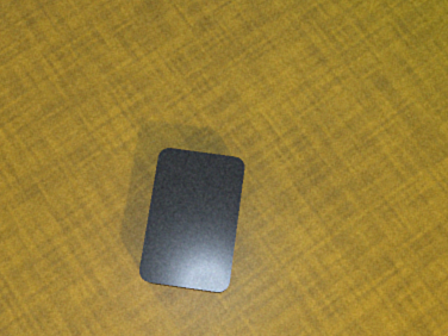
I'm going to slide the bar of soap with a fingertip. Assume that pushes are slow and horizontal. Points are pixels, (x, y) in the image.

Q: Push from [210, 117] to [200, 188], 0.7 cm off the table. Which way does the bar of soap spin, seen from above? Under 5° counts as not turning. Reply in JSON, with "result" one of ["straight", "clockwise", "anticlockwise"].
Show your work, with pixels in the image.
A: In the image, it goes mostly down.
The center of mass is at [193, 221].
The push's line passes through the center of mass.
Pushing down, through the center of mass, slides it with almost no turn.
Answer: {"result": "straight"}
